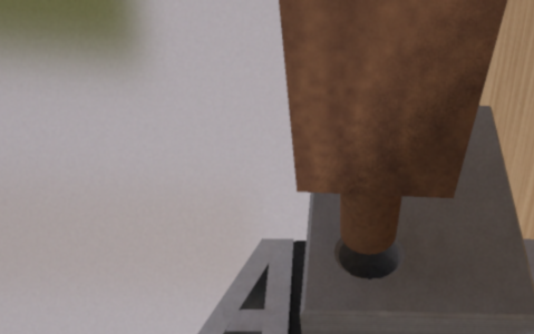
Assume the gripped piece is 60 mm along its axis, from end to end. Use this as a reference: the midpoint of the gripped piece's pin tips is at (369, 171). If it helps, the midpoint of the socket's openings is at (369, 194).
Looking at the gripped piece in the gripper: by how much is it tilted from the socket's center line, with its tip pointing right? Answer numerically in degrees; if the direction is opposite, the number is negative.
0
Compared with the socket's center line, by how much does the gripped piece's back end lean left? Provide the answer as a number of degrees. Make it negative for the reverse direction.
0
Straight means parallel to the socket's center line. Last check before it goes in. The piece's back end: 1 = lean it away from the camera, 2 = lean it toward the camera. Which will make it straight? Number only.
1
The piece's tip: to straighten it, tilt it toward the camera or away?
Toward, by 5°.
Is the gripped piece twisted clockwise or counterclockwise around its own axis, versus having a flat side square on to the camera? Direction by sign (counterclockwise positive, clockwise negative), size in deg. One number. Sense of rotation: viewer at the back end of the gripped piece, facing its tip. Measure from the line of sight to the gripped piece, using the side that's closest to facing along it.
+2
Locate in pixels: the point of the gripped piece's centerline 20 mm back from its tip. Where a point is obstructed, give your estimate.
(381, 11)
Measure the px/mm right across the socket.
7.4
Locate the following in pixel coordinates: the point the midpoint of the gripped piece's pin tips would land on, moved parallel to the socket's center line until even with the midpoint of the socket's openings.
(368, 194)
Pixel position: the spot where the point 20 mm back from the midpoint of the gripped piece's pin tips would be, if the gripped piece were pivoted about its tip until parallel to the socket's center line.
(380, 1)
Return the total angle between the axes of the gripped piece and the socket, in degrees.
5°
